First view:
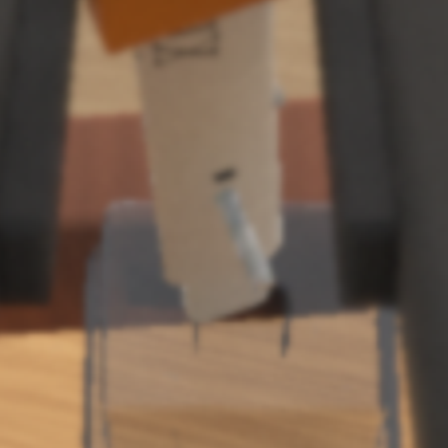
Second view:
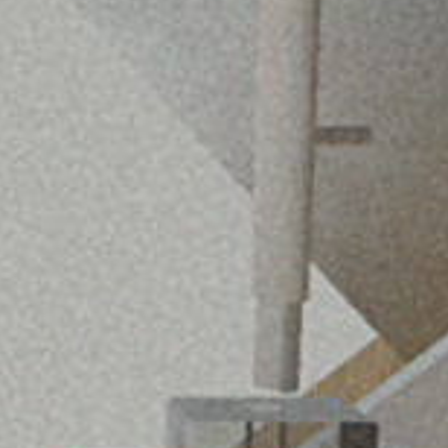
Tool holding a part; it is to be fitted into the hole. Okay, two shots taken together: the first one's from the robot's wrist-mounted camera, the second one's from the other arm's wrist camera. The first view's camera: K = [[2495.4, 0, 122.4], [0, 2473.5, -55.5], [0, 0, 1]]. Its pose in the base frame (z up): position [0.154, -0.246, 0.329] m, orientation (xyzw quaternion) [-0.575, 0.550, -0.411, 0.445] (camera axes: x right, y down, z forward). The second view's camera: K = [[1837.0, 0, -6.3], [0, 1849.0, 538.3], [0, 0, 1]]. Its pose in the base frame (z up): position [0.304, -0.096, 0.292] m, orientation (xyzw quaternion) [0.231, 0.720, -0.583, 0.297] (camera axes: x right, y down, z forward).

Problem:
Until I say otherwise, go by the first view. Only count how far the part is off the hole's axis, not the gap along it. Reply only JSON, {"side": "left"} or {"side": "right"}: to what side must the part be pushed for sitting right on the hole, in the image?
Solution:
{"side": "right"}
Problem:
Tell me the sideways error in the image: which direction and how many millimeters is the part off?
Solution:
Left, 1.1 mm
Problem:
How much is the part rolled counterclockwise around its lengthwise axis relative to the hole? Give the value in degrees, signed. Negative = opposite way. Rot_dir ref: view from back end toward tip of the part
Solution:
21.0
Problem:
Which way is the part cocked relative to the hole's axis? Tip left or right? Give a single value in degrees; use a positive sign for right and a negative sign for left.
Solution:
2.6
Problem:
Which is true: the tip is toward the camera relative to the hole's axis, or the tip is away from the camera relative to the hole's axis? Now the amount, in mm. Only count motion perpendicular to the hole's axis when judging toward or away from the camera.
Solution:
0.5 mm toward
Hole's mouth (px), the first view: (243, 303)
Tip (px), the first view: (227, 300)
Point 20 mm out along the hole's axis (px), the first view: (249, 173)
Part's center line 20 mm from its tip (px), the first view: (215, 169)
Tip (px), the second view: (275, 388)
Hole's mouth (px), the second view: (266, 408)
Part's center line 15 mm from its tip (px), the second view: (282, 197)
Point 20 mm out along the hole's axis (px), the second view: (273, 154)
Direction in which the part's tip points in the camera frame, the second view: [0.00, 0.97, 0.23]
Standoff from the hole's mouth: 1.7 mm
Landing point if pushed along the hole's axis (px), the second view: (275, 409)
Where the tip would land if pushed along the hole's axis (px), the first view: (226, 310)
